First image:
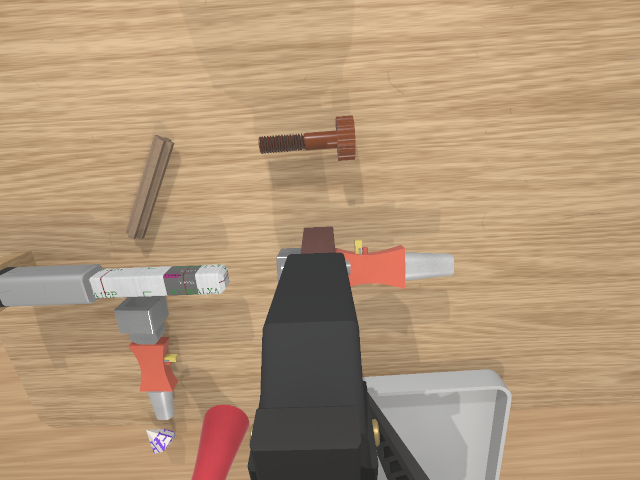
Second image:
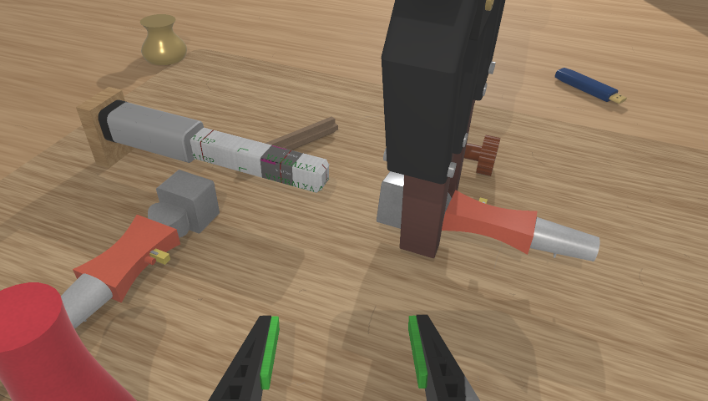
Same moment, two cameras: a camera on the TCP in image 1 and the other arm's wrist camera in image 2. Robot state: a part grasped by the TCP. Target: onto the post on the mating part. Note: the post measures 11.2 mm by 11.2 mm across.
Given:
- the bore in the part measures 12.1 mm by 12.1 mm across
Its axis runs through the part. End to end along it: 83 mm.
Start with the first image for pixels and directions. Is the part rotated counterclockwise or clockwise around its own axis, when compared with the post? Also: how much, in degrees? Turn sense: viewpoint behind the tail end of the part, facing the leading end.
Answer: clockwise, 10°

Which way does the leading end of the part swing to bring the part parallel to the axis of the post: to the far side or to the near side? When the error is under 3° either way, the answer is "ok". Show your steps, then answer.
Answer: If it were straight, the part would be seen about 82° from end-on
It's seen about 82° from end-on
Its tail end leans 82 - 82 = 0°
Answer: ok

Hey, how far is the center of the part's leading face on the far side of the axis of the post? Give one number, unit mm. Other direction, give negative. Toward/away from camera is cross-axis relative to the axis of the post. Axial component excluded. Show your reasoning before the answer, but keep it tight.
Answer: The first image: leading end at (280, 271), post at (226, 278)
The second image: leading end at (385, 192), post at (325, 177)
Let g be the gap along the axis, d the offset away from the first image's camera, and s the offset downward in the first image
s ≈ -2.7 mm
In the first image it looks 25.2 mm out along the axis: 0.96 g + 0.3 d = 25.2
In the second image it looks -0.3 mm across the axis (down is positive): 0.97 d + 0.24 s = -0.3
Solving: g = 26.1 mm, d = 0.4 mm
Answer: 0.4

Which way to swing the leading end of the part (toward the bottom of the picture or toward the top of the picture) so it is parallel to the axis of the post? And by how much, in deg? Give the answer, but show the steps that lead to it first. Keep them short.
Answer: Leading end at (280, 271)
50 mm back along its center line: (382, 267)
If it were straight, that would be at (382, 267)
The difference has a component of 0.0 px toward the top of the picture
At about 2.07 px/mm, that's 0.0 / 2.07 = 0.0 mm
Its tail end leans asin(0.0 / 50) = 0° that way
Answer: 0°

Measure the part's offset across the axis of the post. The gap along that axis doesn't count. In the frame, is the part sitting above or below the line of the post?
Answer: Above

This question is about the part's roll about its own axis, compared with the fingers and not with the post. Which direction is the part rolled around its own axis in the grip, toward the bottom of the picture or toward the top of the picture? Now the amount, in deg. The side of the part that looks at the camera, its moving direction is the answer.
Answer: up, 16°
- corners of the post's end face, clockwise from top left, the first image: (227, 267), (230, 282), (225, 290), (222, 274)
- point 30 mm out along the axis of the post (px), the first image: (287, 276)
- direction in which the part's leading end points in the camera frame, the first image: [-1.00, 0.04, 0.02]
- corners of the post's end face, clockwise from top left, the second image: (329, 163), (329, 179), (321, 190), (321, 174)
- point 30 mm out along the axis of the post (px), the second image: (393, 195)
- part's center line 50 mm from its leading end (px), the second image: (507, 225)
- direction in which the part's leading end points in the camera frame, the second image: [-0.93, -0.26, 0.26]
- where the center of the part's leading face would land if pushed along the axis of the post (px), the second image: (327, 177)
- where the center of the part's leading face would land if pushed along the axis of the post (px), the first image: (226, 273)
